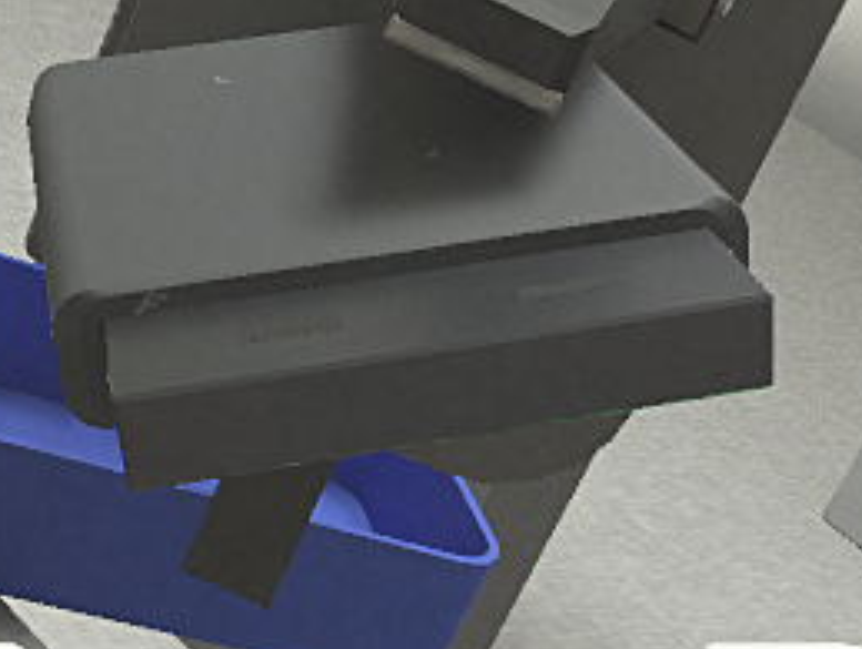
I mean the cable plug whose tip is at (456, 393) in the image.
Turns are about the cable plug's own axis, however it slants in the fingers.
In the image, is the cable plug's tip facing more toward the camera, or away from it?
toward

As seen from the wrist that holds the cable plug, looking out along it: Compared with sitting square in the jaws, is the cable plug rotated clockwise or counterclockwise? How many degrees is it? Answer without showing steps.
29 degrees clockwise
